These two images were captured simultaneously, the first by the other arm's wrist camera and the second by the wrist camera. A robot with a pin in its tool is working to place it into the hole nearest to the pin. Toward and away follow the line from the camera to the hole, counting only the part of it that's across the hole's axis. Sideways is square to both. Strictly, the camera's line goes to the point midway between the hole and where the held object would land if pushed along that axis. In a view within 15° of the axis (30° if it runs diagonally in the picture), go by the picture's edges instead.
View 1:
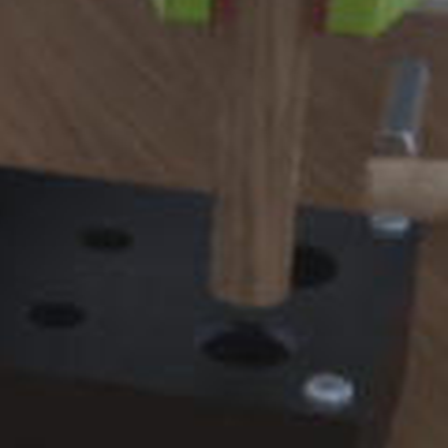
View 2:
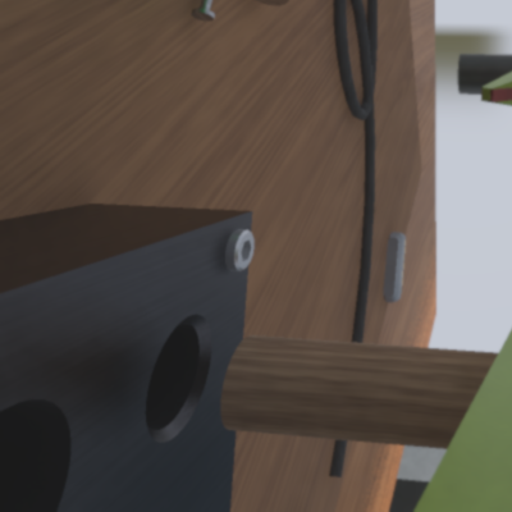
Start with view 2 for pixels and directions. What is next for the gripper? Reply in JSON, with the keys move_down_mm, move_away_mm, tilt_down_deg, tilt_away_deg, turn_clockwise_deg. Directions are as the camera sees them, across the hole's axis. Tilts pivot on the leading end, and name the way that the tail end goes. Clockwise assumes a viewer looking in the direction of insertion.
{"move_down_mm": -0.1, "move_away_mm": -0.1, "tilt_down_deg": 0, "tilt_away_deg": 0, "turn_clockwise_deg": 0}
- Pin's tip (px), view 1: (249, 289)
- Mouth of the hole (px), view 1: (245, 343)
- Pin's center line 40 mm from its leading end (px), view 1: (269, 25)
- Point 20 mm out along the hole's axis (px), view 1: (255, 219)
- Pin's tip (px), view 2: (241, 380)
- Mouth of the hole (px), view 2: (181, 375)
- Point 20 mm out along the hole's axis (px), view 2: (318, 386)
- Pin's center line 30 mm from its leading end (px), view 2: (454, 397)
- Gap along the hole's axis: 8.9 mm
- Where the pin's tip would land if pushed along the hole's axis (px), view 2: (181, 376)
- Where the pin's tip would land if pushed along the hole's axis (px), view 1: (244, 343)
